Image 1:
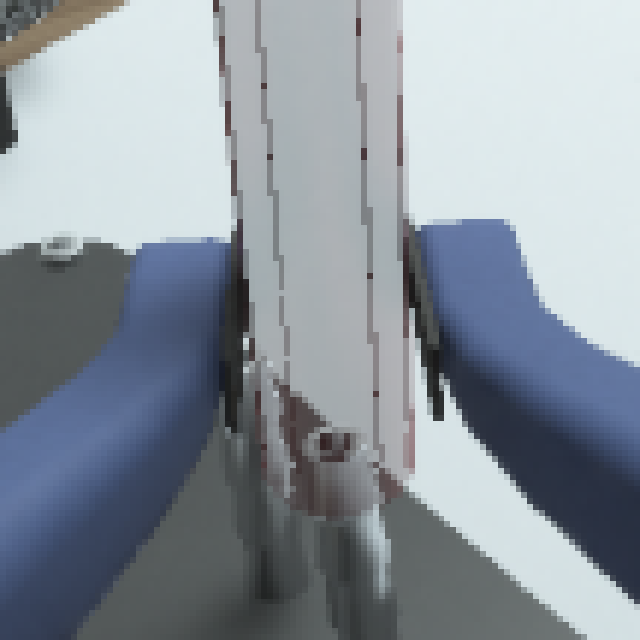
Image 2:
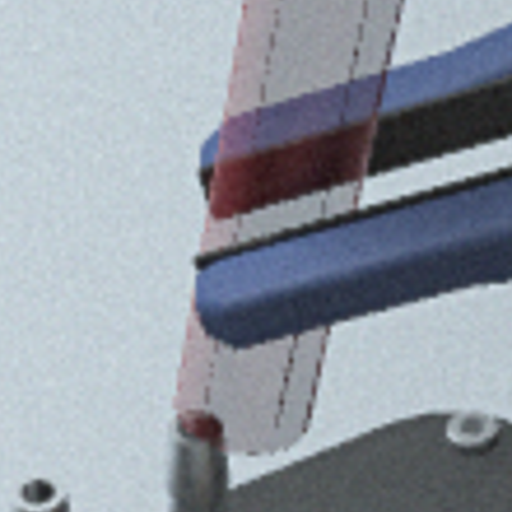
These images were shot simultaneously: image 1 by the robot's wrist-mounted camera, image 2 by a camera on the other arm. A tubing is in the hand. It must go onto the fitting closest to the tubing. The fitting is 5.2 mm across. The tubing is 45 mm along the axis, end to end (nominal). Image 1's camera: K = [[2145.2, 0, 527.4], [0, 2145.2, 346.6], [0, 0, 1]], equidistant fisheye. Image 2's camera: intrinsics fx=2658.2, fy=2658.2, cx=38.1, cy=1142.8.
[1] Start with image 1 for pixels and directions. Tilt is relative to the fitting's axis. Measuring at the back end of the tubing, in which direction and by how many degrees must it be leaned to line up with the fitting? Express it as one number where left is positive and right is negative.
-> +3.6°

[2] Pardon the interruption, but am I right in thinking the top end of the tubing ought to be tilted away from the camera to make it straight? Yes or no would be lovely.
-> Yes

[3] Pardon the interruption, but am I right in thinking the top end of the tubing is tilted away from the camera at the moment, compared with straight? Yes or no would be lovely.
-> No

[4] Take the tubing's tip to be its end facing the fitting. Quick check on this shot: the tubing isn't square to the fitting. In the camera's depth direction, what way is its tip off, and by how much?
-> Away from the camera, 9.8°

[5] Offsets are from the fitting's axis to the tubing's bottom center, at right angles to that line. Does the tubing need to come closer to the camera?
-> No.

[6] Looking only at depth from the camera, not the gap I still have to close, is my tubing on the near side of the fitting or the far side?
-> It's on the near side.
